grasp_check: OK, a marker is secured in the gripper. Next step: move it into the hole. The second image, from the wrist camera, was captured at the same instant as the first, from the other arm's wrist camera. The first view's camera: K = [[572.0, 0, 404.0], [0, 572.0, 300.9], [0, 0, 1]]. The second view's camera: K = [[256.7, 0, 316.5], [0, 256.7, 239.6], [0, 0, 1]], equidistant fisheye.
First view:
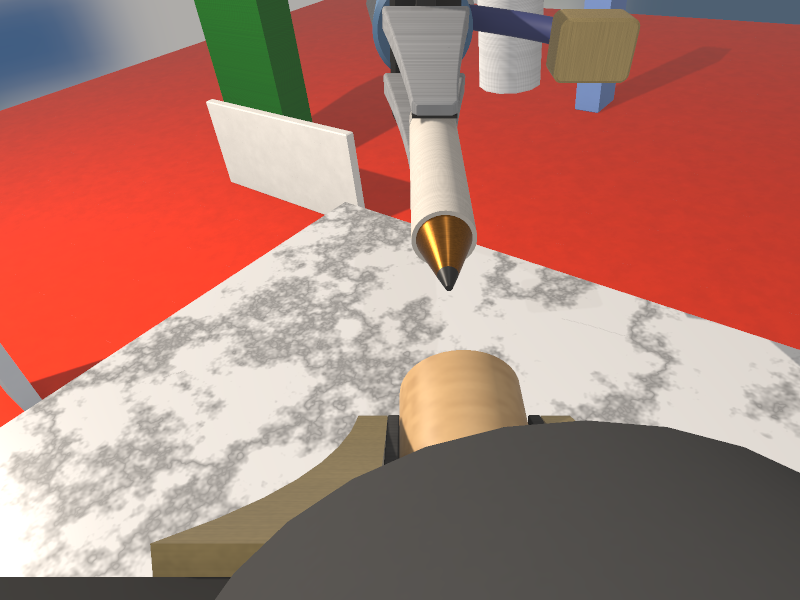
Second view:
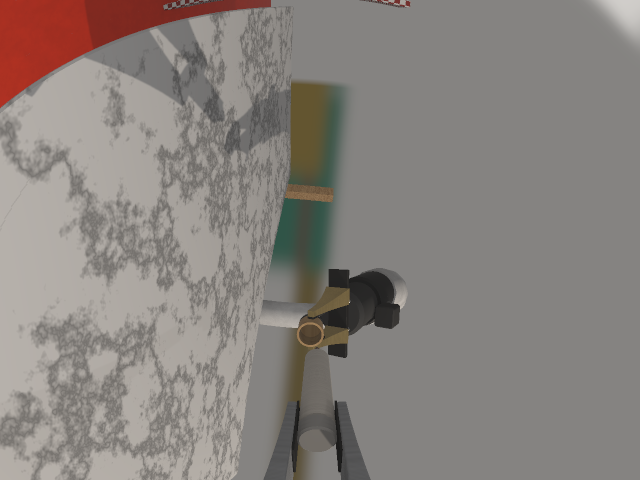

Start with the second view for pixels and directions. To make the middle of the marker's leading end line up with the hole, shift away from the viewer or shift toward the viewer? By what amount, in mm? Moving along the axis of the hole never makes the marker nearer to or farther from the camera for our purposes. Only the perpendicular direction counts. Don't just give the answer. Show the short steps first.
The second view: leading end at (317, 347), hole at (310, 334)
The first view: leading end at (449, 288), hole at (459, 393)
Let g be the gap along the axis, d the offset away from the second view's camera, and s the offset to the right in the second view
s ≈ 6.2 mm
In the second view it looks 10.3 mm out along the axis: 0.36 g + 0.93 d - 0.03 s = 10.3
In the first view it looks 24.7 mm out along the axis: 0.74 g + 0.06 d + 0.67 s = 24.7
Solving: g = 27.7 mm, d = 0.5 mm
Answer: Toward, 0.5 mm
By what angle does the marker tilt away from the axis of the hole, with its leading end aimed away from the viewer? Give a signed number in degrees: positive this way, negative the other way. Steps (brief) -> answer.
If it were straight, the marker would be seen about 24° from end-on
It's seen about 24° from end-on
Its back end leans 24 - 24 = 0°
Answer: 0
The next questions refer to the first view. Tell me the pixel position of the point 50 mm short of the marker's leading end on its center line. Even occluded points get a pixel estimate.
(439, 189)
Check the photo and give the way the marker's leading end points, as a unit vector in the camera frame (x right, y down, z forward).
[0.00, 0.62, -0.78]
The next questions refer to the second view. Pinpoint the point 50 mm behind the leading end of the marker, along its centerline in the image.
(317, 378)
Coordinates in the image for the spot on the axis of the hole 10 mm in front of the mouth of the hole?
(309, 338)
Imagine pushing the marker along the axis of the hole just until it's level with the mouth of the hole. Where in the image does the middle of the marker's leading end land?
(317, 335)
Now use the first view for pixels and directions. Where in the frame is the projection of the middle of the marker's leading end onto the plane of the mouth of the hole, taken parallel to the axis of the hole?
(457, 372)
